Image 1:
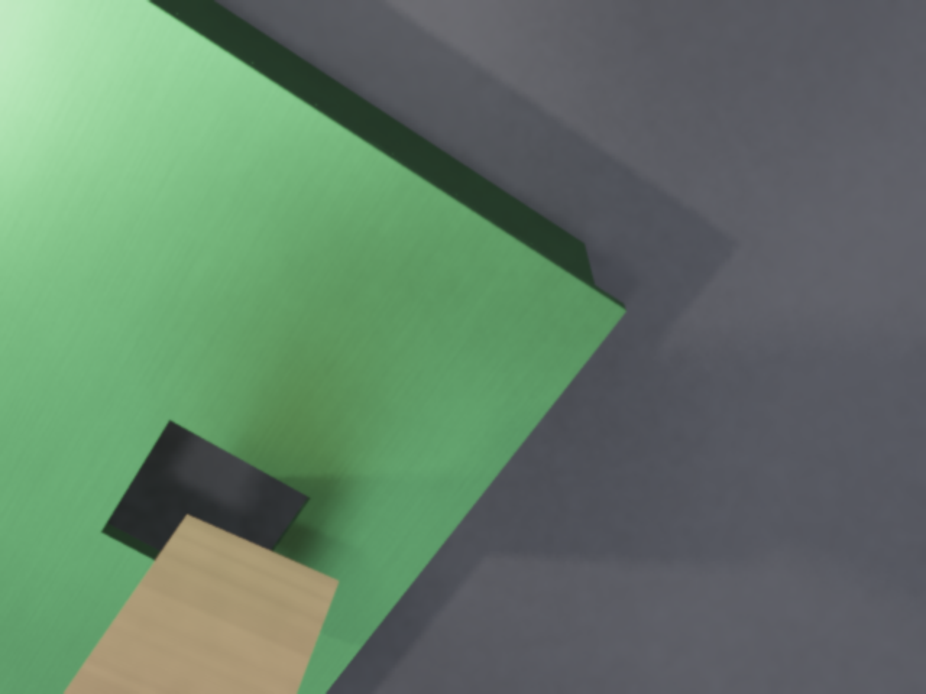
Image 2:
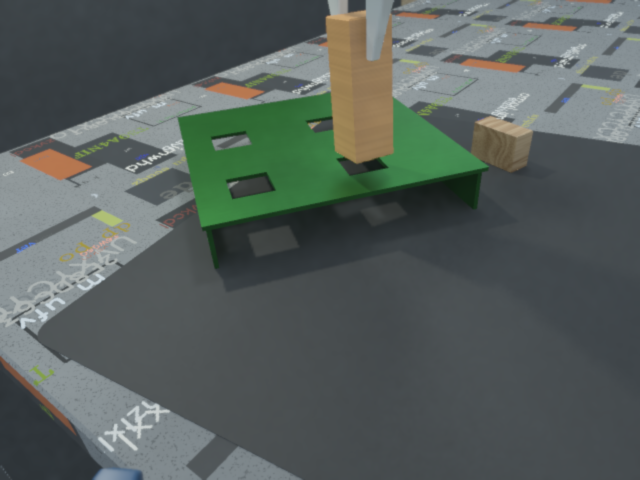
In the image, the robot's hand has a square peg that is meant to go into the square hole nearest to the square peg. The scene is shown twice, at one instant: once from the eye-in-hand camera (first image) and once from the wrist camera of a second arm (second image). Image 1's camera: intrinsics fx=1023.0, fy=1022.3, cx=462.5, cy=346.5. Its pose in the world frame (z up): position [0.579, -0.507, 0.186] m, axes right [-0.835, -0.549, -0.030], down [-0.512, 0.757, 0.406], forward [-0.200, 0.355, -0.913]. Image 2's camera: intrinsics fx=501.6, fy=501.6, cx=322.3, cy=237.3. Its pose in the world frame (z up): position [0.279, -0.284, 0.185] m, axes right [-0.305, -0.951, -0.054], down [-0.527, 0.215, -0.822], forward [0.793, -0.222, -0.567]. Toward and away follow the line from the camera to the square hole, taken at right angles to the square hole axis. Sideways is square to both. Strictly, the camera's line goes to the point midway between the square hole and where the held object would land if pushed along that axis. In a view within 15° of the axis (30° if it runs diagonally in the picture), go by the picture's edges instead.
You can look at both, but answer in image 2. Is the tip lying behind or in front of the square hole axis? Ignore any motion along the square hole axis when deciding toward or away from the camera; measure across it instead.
In front
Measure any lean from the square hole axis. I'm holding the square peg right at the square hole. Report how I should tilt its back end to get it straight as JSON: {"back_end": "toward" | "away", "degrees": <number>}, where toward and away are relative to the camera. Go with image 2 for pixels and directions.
{"back_end": "toward", "degrees": 5}
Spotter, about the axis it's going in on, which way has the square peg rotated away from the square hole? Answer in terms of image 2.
Counterclockwise
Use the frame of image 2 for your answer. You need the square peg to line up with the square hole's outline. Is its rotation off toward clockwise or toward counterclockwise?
It's off toward counterclockwise.
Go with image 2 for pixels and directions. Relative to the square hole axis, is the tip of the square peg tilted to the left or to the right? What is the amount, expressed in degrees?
2 degrees right
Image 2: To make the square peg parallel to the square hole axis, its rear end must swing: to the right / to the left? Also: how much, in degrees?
2 degrees right
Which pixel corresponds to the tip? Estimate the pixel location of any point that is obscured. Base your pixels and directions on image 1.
(238, 606)
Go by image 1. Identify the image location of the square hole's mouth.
(204, 515)
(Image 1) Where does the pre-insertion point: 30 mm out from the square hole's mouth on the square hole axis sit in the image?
(152, 626)
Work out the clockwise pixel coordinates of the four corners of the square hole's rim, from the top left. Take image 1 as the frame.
(169, 419), (310, 498), (236, 603), (100, 532)
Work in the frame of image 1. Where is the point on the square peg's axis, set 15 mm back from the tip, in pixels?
(208, 663)
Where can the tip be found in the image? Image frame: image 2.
(363, 153)
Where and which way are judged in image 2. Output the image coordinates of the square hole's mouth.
(361, 163)
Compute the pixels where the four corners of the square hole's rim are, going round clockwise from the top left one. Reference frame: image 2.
(335, 158), (373, 151), (389, 167), (349, 175)
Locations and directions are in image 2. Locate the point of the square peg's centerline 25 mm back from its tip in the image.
(362, 114)
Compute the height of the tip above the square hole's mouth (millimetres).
13.0
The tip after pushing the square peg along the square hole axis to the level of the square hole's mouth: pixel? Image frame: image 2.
(363, 171)
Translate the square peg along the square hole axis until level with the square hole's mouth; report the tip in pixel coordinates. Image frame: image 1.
(254, 560)
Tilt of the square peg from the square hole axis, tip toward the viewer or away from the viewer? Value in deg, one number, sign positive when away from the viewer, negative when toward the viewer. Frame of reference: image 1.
1
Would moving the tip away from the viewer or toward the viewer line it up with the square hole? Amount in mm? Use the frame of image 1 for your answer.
5.3 mm toward
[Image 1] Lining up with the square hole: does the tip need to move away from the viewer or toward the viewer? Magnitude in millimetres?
5.3 mm toward
